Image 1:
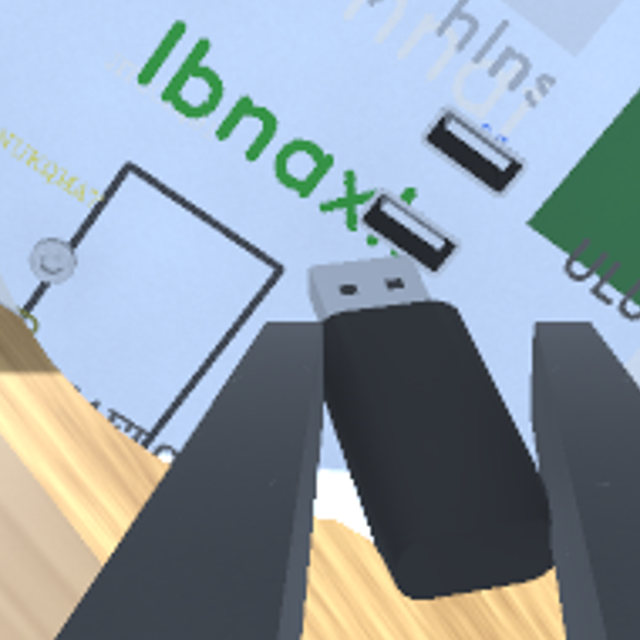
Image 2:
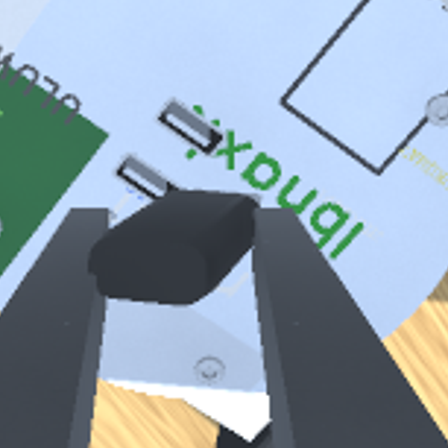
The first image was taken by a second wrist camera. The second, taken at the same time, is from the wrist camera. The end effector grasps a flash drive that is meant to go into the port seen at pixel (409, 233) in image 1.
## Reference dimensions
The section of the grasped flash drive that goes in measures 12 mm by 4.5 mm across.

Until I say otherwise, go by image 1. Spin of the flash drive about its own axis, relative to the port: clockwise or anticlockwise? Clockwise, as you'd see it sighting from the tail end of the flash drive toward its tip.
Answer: Anticlockwise
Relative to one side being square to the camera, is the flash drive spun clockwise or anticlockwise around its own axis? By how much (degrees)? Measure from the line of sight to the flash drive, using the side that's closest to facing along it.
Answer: Clockwise, 19°
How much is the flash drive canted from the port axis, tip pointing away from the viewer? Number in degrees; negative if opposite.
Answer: -13
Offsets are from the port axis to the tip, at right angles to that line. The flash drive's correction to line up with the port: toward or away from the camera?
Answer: Away
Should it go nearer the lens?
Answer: No
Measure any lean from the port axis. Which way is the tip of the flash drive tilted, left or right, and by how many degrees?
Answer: Left, 15 degrees
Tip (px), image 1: (359, 275)
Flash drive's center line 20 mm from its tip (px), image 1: (403, 381)
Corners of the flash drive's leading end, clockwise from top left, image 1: (308, 265), (410, 252), (408, 284), (308, 297)
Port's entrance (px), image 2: (190, 128)
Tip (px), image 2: (226, 204)
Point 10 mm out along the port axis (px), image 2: (191, 147)
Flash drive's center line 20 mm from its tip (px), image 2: (197, 228)
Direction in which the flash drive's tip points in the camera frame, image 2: [0.26, -0.17, 0.95]
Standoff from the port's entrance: 0.0258 m
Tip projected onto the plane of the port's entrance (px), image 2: (221, 149)
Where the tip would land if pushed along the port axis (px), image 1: (364, 202)
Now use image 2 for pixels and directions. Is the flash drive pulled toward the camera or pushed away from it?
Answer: pushed
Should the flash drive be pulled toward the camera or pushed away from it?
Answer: pulled
